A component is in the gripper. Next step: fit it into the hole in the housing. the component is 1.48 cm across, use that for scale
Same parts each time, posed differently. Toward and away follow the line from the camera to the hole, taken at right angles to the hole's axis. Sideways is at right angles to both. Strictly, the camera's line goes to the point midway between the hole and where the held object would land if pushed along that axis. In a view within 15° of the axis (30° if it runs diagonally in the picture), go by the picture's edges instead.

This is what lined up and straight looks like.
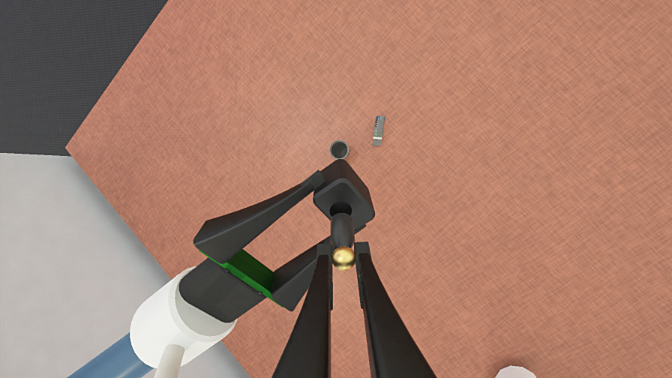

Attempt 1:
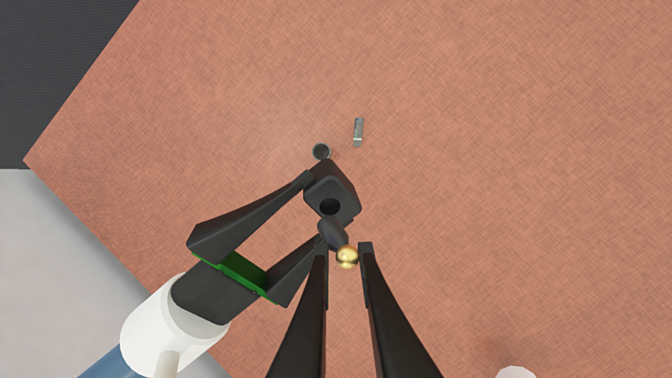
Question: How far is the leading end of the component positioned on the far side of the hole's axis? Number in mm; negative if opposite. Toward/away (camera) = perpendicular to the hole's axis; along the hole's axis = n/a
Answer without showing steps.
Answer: -2.0
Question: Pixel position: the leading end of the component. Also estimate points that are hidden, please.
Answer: (327, 224)
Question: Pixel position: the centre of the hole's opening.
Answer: (329, 206)
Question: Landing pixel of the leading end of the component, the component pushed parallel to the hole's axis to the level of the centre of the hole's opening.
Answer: (324, 205)
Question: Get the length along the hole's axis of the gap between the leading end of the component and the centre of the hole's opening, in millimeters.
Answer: 23.0

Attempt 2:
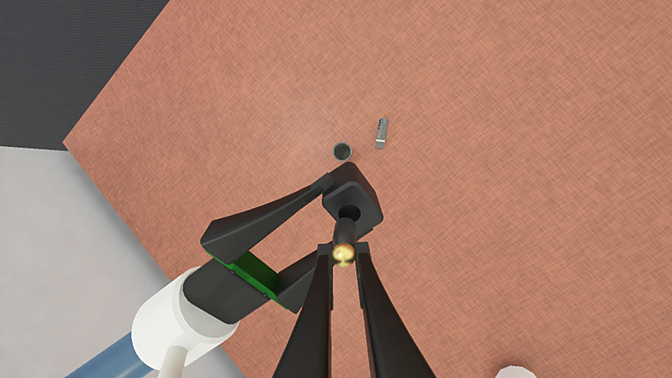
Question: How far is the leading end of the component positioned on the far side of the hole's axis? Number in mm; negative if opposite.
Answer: 2.7
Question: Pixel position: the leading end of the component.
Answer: (345, 226)
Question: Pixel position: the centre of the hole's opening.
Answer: (349, 214)
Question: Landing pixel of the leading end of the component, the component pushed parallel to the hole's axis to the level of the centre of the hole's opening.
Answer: (344, 217)
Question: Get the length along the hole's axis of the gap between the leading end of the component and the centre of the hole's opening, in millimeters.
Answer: 10.2

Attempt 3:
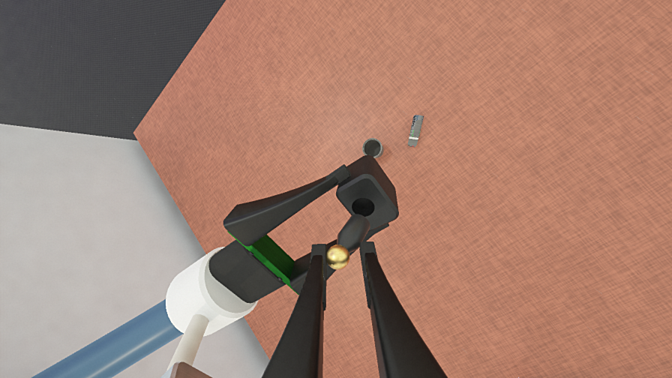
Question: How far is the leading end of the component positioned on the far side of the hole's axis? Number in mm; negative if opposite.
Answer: 3.1
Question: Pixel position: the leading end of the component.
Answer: (359, 223)
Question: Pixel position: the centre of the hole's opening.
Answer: (363, 207)
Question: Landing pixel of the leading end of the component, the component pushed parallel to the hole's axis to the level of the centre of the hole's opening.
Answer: (360, 210)
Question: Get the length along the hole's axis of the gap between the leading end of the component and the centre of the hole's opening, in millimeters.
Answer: 13.9

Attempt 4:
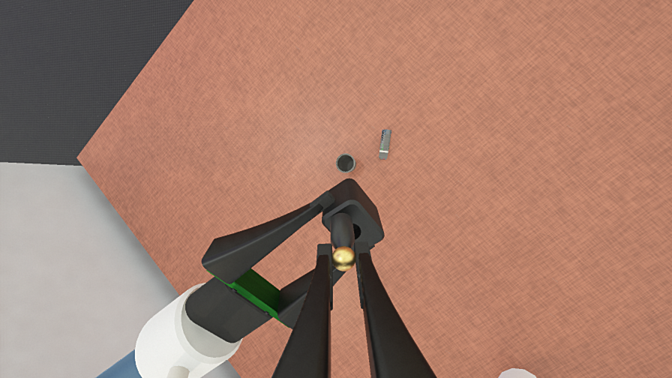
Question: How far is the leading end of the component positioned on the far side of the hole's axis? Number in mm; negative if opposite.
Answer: -12.2
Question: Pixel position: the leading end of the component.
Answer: (341, 221)
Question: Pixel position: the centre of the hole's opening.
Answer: (349, 232)
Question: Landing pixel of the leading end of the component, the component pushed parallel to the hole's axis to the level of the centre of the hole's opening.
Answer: (341, 218)
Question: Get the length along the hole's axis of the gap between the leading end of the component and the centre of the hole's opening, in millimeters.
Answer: 3.1

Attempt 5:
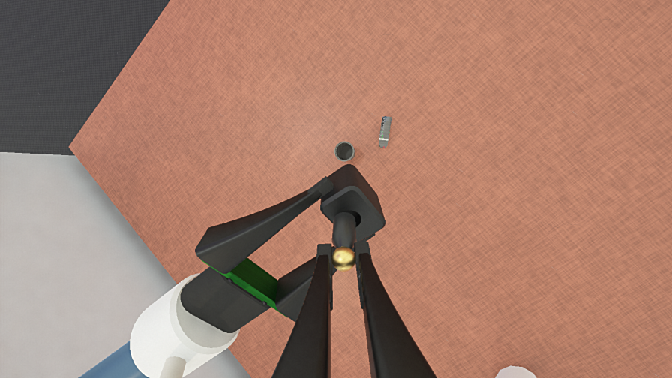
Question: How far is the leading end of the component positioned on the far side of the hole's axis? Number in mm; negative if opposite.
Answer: -1.2
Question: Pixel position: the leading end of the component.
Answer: (344, 220)
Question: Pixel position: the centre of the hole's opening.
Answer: (349, 220)
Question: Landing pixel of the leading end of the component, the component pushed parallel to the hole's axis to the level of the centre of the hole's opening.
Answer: (344, 218)
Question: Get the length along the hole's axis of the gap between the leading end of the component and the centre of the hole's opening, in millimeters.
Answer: 1.8

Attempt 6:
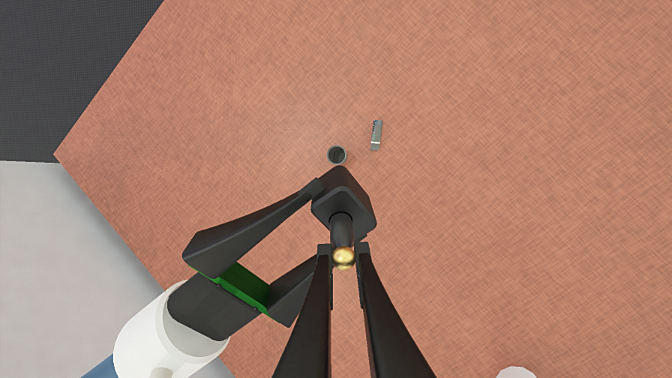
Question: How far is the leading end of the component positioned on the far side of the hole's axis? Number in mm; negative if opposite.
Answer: 0.7
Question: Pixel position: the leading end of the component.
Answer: (340, 221)
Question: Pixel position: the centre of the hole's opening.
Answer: (340, 220)
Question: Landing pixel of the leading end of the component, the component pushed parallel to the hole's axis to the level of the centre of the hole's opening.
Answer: (340, 221)
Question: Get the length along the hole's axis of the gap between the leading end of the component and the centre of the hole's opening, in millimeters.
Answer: 0.2

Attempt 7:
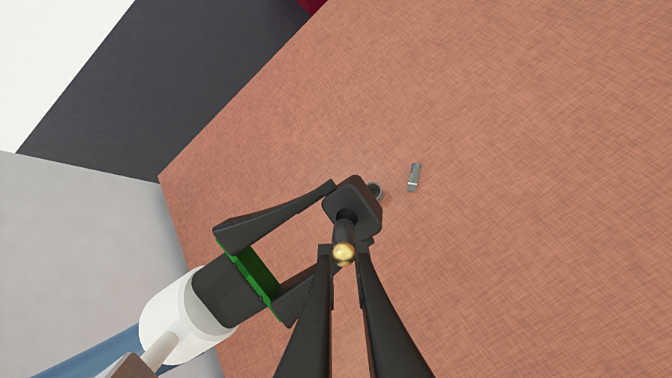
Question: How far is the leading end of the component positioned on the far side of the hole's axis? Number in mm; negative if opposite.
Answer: 2.5
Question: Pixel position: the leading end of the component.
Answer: (343, 228)
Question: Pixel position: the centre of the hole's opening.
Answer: (346, 218)
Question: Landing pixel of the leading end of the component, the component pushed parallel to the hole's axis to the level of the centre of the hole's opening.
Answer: (346, 221)
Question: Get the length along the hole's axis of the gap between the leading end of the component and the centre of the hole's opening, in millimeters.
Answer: 11.2
